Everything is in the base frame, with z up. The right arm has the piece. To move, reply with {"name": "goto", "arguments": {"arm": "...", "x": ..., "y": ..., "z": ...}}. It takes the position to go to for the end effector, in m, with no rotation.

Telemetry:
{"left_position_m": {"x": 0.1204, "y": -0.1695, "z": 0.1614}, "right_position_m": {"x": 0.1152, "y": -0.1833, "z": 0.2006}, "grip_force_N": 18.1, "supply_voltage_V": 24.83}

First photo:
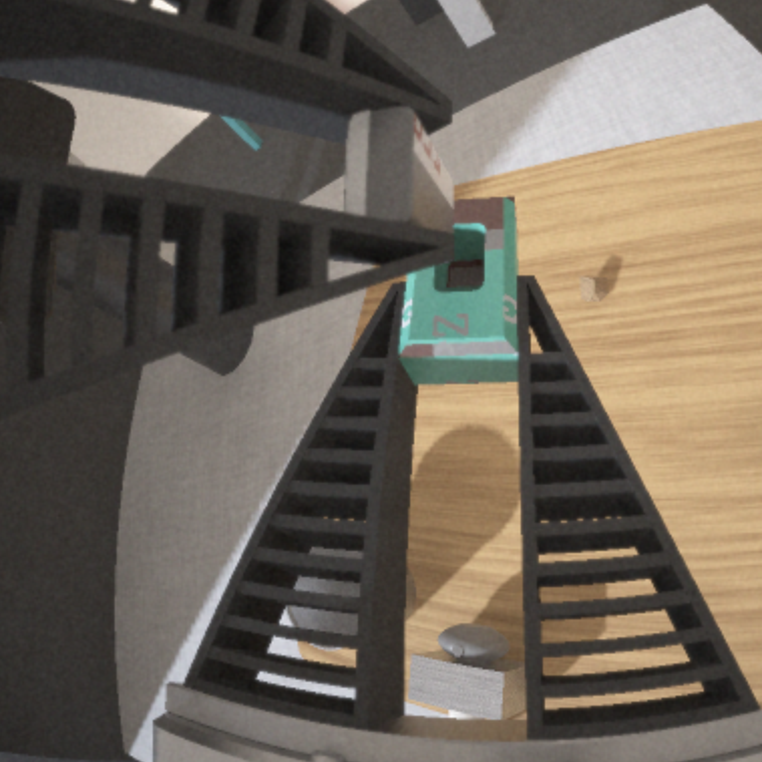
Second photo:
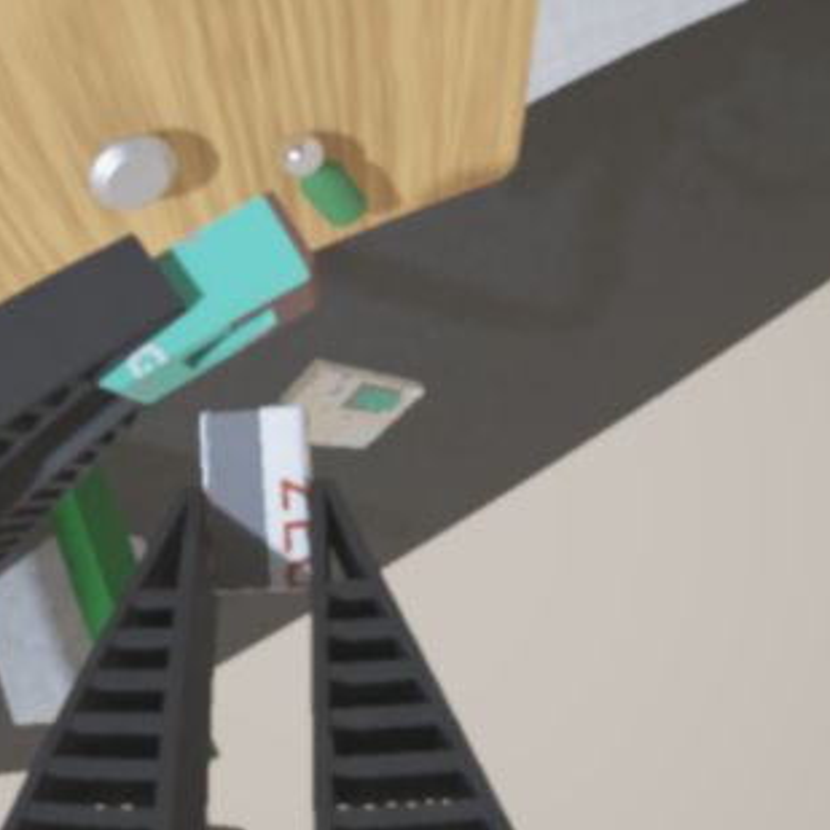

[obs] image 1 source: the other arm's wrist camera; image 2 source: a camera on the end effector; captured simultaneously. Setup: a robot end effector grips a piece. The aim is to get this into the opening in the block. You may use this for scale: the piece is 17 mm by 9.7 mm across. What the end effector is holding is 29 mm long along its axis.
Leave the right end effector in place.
{"name": "goto", "arguments": {"arm": "right", "x": 0.1152, "y": -0.1833, "z": 0.2006}}
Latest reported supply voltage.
24.83 V
